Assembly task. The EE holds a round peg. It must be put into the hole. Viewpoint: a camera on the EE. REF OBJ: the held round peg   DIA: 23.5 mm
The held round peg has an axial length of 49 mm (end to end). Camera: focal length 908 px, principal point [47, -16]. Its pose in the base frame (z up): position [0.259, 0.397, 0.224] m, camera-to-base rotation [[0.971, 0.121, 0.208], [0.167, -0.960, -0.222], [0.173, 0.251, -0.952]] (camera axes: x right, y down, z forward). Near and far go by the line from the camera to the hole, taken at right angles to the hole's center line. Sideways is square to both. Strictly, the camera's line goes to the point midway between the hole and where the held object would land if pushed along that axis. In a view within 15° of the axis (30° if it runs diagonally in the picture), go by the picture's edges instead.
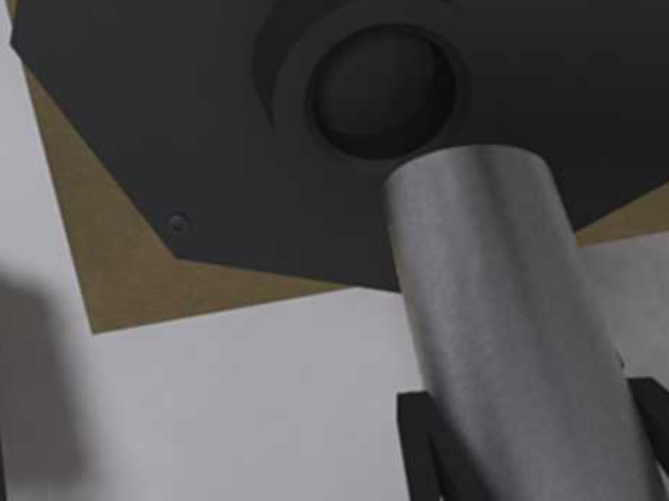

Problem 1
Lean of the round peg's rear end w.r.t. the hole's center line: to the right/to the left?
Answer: Left
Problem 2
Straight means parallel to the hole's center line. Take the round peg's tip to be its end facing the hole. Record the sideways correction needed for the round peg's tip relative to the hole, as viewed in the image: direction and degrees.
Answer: Left, 20.7°
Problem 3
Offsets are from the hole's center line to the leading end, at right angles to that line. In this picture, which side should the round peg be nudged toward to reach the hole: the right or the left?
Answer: It should be nudged toward the left.
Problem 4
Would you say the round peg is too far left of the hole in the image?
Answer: No
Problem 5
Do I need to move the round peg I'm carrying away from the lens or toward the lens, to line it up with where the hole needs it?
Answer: I need to move it toward the lens.
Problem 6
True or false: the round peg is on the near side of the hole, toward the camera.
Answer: False
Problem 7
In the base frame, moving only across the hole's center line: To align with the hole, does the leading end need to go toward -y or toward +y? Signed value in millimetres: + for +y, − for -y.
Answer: 0.1
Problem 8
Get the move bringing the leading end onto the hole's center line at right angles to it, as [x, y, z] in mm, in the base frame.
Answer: [-1.4, 0.1, -0.3]
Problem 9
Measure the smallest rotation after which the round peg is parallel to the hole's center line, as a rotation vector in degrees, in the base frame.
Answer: [-30, -3, -6]
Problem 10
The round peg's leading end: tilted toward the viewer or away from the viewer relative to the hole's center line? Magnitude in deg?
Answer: 23.5° toward
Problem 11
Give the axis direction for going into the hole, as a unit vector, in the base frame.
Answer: [0.18, 0.08, -0.98]
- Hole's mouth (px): [387, 100]
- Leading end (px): [463, 187]
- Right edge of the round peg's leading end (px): [547, 165]
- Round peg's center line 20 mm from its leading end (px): [502, 321]
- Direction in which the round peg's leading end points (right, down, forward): [0.05, -0.75, 0.66]
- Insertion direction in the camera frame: [0.02, -0.30, 0.95]
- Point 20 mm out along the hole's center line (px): [429, 154]
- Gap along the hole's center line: 29.6 mm
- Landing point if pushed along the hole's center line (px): [394, 102]
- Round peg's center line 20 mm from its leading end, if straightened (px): [529, 267]
